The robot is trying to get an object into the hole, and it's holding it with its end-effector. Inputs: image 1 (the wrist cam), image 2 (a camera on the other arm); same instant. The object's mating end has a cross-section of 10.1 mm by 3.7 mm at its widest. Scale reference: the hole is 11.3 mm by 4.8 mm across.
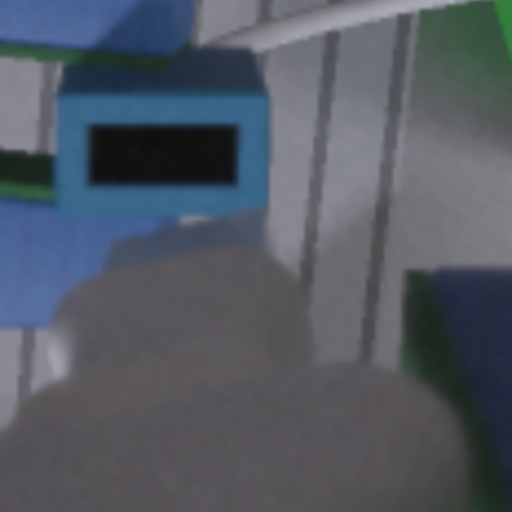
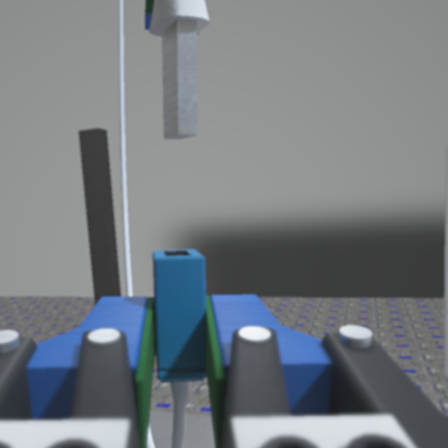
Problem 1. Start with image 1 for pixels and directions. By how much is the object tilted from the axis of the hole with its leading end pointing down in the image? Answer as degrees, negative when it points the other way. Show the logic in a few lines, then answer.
Leading end at (196, 248)
30 mm back along its center line: (170, 408)
If it were straight, that would be at (212, 403)
The difference has a component of 5.4 px down in the image
At about 19.64 px/mm, that's 5.4 / 19.64 = 0.3 mm
Its tail end leans asin(0.3 / 30) = 1° that way, so its leading end points up in the image
So: -1
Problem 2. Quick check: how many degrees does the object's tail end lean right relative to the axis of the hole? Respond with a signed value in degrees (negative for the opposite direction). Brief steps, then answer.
Leading end at (196, 248)
30 mm back along its center line: (170, 408)
If it were straight, that would be at (212, 403)
The difference has a component of 41.9 px left
At about 20.71 px/mm, that's 41.9 / 20.71 = 2.0 mm
Its tail end leans asin(2.0 / 30) = 4° that way, so its leading end points right
So: -4
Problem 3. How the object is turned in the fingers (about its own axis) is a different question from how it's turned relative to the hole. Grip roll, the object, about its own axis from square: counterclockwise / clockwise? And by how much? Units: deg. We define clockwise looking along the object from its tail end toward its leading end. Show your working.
Across its leading end, its midline runs from (122, 264) to (271, 232)
Square in the fingers, that would run from (120, 247) to (272, 249)
So it's rolled about 13° counterclockwise
So: 13° counterclockwise
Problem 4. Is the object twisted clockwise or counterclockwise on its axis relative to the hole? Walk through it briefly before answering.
Across its leading end, its midline runs from (122, 264) to (271, 232)
Matched to the hole, that would run from (120, 247) to (272, 249)
So it's rolled about 13° counterclockwise
So: counterclockwise
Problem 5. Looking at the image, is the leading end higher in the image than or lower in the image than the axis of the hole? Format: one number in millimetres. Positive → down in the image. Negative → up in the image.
1.3
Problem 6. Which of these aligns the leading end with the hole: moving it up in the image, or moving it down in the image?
up
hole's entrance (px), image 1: (162, 155)
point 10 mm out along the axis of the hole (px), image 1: (164, 185)
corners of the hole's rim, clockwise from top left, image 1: (86, 123), (239, 123), (239, 187), (86, 188)
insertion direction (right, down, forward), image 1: [0.00, -0.25, 0.97]
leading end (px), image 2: (179, 137)
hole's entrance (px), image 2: (176, 253)
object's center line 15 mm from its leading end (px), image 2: (178, 55)
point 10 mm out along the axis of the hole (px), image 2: (175, 202)
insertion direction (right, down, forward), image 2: [0.02, 0.99, 0.14]
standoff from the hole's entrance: 22.5 mm
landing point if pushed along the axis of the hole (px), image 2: (182, 252)
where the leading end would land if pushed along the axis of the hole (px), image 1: (188, 172)
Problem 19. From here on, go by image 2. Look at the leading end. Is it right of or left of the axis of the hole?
right
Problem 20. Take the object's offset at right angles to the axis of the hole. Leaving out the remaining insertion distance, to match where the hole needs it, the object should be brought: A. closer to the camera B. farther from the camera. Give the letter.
A
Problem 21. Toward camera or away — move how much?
2.0 mm toward the camera.
